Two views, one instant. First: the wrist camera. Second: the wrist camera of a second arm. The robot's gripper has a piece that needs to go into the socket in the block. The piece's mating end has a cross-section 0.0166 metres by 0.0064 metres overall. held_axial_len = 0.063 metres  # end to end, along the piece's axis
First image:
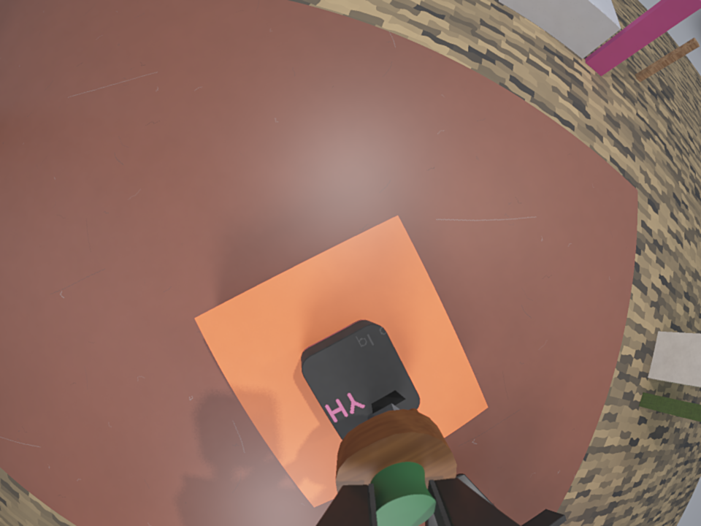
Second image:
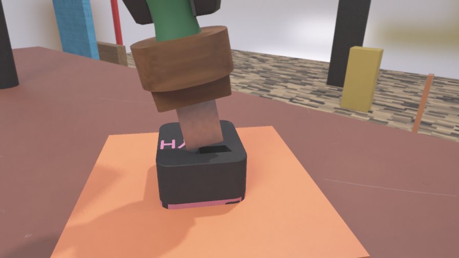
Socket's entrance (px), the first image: (386, 402)
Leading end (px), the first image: (383, 415)
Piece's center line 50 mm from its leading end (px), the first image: (398, 486)
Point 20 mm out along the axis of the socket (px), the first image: (400, 419)
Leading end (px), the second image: (204, 143)
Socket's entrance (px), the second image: (213, 149)
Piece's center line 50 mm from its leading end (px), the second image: (176, 27)
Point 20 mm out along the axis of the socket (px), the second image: (212, 108)
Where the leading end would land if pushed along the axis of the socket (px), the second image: (204, 152)
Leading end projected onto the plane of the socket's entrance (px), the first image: (380, 411)
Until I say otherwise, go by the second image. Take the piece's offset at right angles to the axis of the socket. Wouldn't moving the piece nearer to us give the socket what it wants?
No
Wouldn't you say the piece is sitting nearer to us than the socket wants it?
Yes
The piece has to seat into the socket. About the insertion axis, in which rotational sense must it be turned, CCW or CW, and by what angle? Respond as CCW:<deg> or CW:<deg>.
CW:5
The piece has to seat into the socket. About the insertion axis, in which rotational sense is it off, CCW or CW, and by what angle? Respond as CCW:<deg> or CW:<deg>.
CCW:5
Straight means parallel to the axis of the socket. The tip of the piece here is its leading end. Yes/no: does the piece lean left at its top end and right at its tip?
yes
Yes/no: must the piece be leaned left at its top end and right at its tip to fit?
no
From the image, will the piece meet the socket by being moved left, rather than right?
No
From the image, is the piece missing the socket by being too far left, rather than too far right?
Yes
